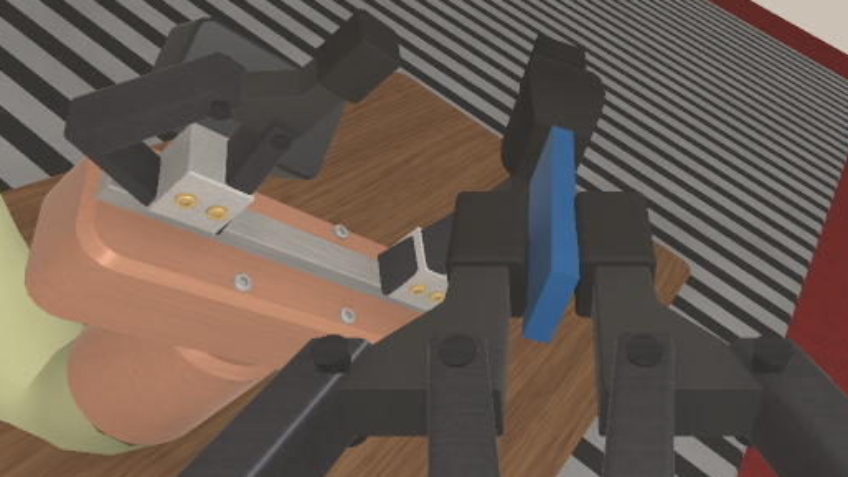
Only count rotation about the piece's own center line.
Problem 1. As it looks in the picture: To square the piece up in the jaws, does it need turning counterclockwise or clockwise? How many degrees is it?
counterclockwise, 19°
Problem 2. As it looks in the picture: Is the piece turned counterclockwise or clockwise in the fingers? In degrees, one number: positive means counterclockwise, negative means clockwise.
-19
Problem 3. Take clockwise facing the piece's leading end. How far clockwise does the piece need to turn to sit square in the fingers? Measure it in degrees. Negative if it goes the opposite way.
19
